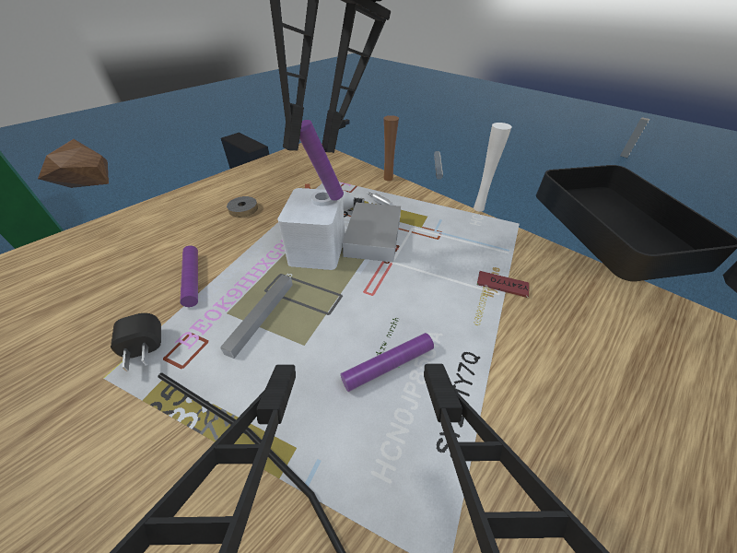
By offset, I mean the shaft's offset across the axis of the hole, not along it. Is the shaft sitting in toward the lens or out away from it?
in

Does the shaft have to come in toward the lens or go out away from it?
out

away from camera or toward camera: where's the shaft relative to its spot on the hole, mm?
toward camera, 10.6 mm

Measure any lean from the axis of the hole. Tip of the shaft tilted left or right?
Right

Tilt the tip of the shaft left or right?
Left

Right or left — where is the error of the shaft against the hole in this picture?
Right

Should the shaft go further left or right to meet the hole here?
left

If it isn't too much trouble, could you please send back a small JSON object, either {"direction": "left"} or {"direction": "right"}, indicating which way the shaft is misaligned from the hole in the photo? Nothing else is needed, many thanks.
{"direction": "right"}

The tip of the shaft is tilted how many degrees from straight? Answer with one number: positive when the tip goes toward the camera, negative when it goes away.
-12°

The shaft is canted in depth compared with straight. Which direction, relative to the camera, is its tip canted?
Away from the camera
